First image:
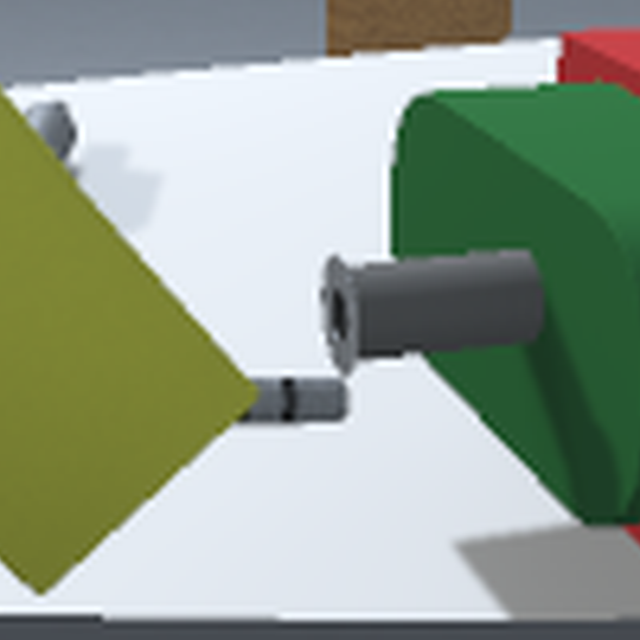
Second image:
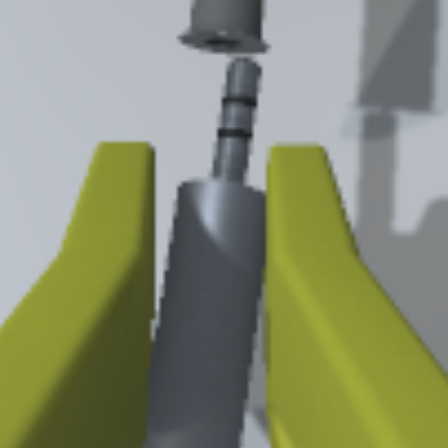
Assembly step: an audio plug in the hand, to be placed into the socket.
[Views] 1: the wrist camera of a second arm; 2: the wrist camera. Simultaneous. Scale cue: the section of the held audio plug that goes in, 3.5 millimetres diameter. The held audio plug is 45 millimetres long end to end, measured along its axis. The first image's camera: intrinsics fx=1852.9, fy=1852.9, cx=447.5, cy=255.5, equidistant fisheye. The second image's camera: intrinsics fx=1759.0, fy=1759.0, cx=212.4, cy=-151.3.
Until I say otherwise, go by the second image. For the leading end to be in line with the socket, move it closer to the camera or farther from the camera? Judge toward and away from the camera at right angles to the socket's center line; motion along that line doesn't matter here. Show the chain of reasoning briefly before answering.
The second image: leading end at [245, 61], socket at [224, 43]
The first image: leading end at [345, 400], socket at [340, 315]
Let g be the gap along the axis, d the offset away from the second image's camera, and s the offset to the right in the second image
s ≈ 2.4 mm
In the second image it looks 1.6 mm out along the axis: 0.97 g + 0.23 d = 1.6
In the first image it looks 6.4 mm across the axis (down is positive): 0.93 d + 0.38 s = 6.4
Solving: g = 0.3 mm, d = 5.9 mm
Answer: Closer

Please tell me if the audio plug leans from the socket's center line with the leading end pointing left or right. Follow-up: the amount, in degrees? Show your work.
Leading end at [245, 61]
30 mm back along its center line: [202, 356]
If it were straight, that would be at [215, 362]
The difference has a component of 13.9 px left
At about 10.35 px/mm, that's 13.9 / 10.35 = 1.3 mm
Its rear end leans asin(1.3 / 30) = 2° that way, so its leading end points right
Answer: 2 degrees right

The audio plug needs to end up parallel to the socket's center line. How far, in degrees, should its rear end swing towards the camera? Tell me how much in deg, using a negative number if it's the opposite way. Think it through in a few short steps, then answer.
If it were straight, the audio plug would be seen about 77° from end-on
It's seen about 71° from end-on
Its rear end leans 77 - 71 = 6° closer to the camera, so its leading end points farther from the camera
Answer: -6

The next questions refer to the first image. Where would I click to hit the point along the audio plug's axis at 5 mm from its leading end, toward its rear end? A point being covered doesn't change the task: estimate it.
[280, 400]

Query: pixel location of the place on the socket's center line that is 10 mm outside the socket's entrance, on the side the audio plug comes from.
[209, 328]

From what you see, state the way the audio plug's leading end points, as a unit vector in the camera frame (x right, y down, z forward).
[0.94, 0.02, 0.33]

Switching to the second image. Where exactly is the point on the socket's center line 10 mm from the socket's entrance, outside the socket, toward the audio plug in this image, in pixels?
[213, 142]

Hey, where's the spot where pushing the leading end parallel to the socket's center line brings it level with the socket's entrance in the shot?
[245, 58]

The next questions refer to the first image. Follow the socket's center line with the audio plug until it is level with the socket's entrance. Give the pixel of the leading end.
[348, 399]
